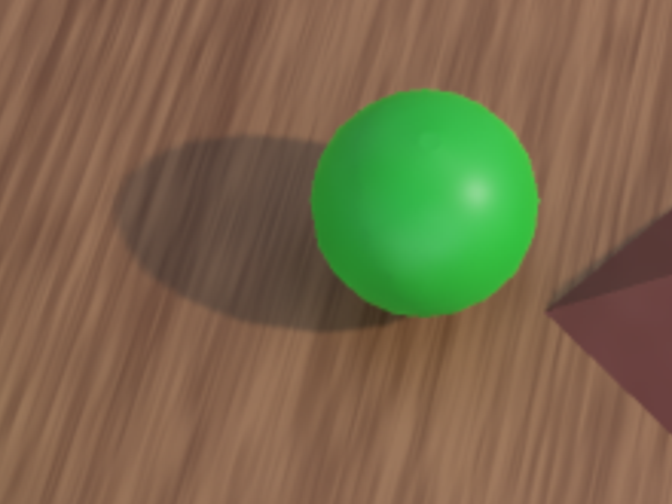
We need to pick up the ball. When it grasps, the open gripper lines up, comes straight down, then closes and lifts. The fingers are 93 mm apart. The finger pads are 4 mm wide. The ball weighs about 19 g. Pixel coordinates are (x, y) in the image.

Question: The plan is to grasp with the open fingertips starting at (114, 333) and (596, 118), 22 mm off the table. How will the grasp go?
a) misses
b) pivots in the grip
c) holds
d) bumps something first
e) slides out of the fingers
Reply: c
